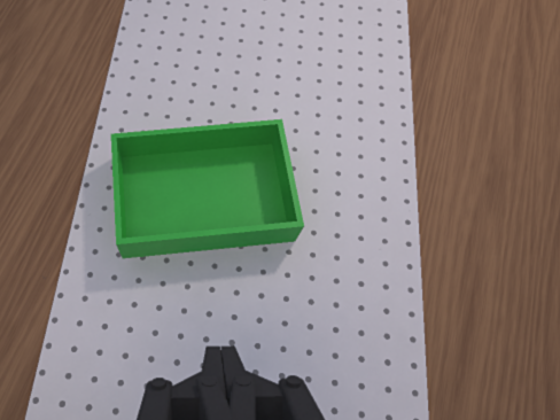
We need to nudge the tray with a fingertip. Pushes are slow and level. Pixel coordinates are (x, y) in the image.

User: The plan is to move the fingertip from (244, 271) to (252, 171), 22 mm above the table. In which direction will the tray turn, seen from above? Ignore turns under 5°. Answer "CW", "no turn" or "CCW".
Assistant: CCW
